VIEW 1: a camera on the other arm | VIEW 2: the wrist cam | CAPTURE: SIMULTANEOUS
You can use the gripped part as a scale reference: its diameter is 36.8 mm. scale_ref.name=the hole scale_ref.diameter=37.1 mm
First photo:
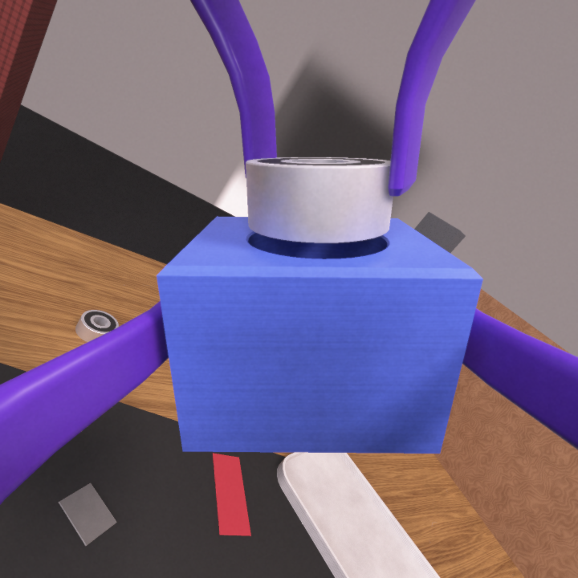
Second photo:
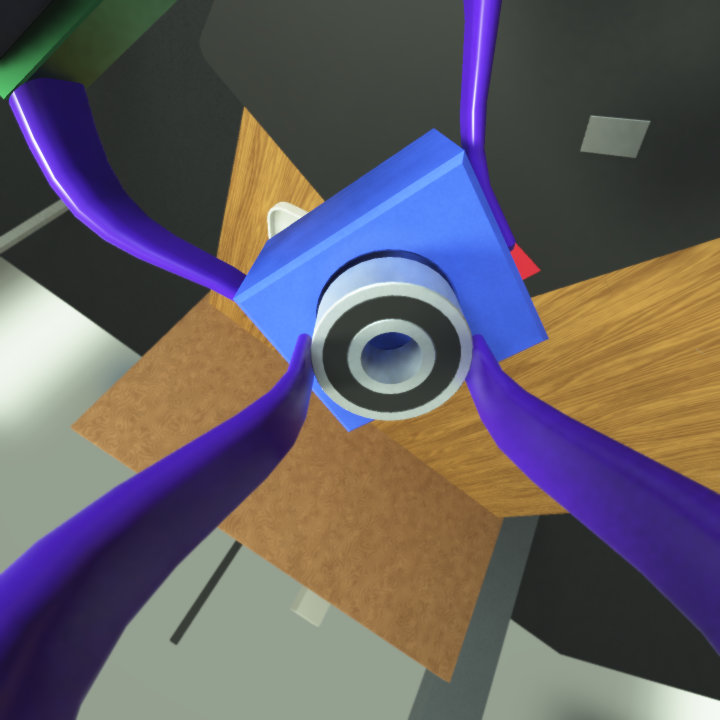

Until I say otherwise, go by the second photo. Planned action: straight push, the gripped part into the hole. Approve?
Yes. It's lined up and straight, so slide it straight in.
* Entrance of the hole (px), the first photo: (316,237)
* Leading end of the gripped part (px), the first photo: (317,223)
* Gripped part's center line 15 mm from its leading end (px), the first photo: (320,163)
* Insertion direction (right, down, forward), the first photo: [-0.01, 0.92, 0.39]
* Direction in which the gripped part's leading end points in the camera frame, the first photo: [0.00, 0.91, 0.40]
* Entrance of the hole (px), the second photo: (387,319)
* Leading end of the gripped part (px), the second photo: (388,326)
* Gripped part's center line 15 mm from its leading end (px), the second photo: (391,357)
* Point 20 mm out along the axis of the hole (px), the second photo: (392,361)
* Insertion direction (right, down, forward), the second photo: [0.01, -0.55, 0.83]
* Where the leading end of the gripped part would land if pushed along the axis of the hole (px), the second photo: (387,319)
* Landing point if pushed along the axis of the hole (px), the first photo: (317,237)

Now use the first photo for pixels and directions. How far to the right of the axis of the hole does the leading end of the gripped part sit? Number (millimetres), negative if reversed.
0.1
